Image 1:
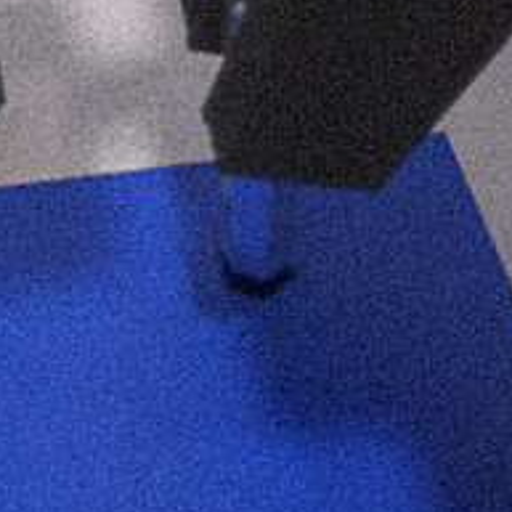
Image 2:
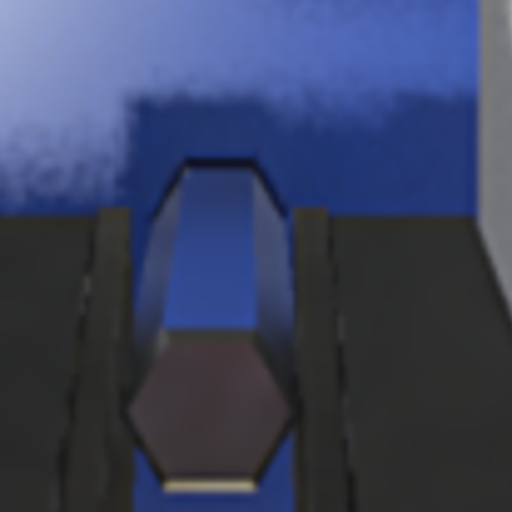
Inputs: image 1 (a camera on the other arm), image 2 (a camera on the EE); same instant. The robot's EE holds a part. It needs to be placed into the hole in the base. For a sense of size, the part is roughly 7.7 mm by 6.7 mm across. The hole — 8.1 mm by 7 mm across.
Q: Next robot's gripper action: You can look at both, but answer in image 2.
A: It's lined up and straight, so guide it straight in.
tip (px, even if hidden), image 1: (257, 252)
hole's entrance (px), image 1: (256, 266)
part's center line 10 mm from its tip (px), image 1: (259, 191)
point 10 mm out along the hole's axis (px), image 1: (259, 207)
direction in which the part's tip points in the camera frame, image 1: [0.02, 0.74, 0.67]
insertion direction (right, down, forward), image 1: [0.02, 0.74, 0.67]
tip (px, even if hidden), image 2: (219, 224)
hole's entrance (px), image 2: (219, 216)
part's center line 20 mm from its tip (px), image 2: (214, 309)
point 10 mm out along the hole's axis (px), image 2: (217, 253)
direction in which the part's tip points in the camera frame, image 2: [0.00, 0.02, 1.00]
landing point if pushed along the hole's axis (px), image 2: (219, 216)
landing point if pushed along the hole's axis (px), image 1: (256, 266)
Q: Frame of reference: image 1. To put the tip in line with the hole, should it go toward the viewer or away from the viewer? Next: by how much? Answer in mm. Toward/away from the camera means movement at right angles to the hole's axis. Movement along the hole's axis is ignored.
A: 0 mm
